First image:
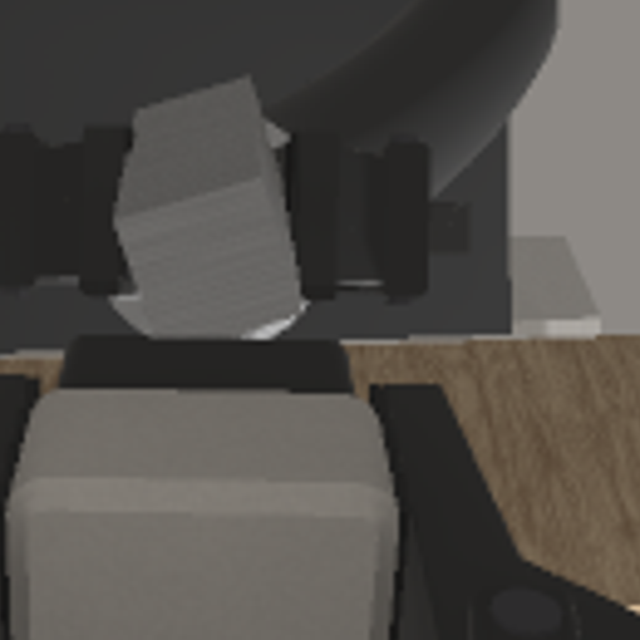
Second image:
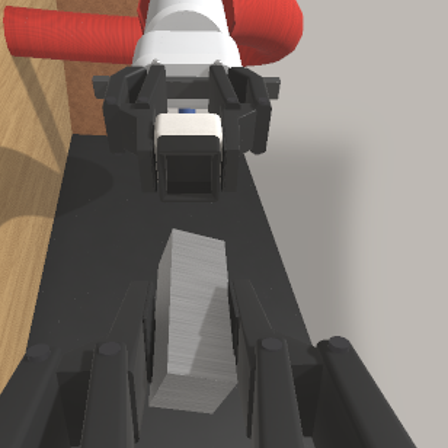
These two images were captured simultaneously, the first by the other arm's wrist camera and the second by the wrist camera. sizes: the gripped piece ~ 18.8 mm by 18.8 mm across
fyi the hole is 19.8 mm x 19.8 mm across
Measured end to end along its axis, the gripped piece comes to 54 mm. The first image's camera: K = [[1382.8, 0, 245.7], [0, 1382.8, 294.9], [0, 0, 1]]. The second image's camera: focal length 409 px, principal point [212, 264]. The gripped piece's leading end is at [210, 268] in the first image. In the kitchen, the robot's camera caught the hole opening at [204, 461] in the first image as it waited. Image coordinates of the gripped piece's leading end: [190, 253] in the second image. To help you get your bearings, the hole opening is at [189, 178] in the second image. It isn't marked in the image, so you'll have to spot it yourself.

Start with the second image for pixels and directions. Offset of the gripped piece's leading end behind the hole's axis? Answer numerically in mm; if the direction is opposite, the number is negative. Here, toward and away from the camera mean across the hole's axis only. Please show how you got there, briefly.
Tip at [190, 253], hole at [189, 178]
Gap along the axis ≈ 42.1 mm
Pushed straight in, it lands at [189, 182]
Its miss has a component of 4.6 px away from the viewer
Scale that way ≈ 1.93 px/mm
Offset = 4.6 / 1.93 = 2.4 mm
So: 2.4
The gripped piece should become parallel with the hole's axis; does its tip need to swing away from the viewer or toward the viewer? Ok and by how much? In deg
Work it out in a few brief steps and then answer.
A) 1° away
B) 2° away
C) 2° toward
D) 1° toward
Tip at [190, 253]
50 mm back along its center line: [191, 380]
If it were straight, that would be at [192, 383]
The difference has a component of 2.9 px toward the viewer
At about 1.66 px/mm, that's 2.9 / 1.66 = 1.7 mm
Its tail end leans asin(1.7 / 50) = 2° that way, so its tip points away from the viewer
So: C
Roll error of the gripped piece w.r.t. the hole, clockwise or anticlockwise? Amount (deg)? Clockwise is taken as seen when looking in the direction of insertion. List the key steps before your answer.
Across its tip, its midline runs from [165, 247] to [215, 259]
Matched to the hole, that would run from [164, 253] to [216, 253]
So it's rolled about 19° clockwise
So: 19° clockwise
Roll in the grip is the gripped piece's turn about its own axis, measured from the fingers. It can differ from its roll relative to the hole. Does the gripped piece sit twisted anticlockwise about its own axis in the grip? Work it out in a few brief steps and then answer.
Across its tip, its midline runs from [165, 247] to [215, 259]
Square in the fingers, that would run from [164, 253] to [216, 253]
So it's rolled about 19° clockwise
So: No
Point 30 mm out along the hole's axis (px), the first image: [208, 328]
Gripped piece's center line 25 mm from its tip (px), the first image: [210, 205]
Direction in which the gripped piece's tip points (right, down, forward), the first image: [0.02, 0.37, -0.93]
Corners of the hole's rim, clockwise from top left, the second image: [164, 157], [213, 157], [211, 196], [167, 196]
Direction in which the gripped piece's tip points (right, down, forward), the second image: [-0.04, -0.72, 0.70]
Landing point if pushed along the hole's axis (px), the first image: [206, 439]
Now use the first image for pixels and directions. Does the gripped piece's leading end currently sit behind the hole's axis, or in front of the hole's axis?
In front
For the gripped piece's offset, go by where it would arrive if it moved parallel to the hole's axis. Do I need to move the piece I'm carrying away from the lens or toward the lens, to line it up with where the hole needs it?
I need to move it away from the lens.
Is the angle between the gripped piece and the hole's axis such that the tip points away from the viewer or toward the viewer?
Toward
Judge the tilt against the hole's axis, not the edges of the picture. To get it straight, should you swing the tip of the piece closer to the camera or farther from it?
farther
